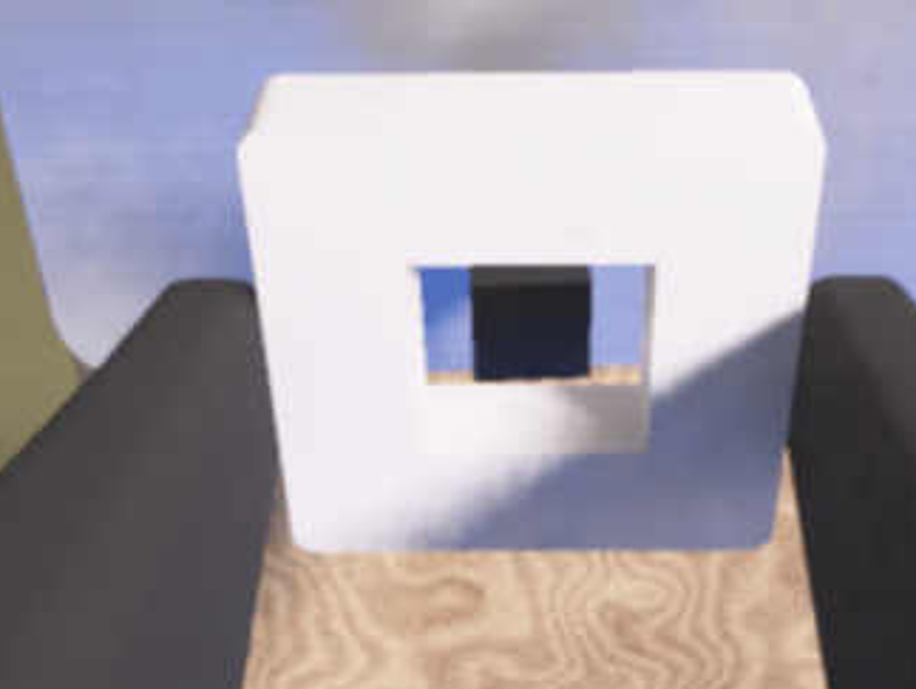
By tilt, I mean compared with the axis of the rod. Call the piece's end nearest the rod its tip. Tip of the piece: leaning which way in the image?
Right
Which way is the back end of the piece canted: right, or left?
It's canted left.
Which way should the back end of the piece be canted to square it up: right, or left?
It should be canted right.
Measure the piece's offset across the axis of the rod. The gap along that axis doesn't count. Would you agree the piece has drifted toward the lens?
Yes
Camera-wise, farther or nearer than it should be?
Nearer
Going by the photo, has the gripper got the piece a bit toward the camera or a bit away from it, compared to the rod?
A bit toward the camera, 8.3 mm.
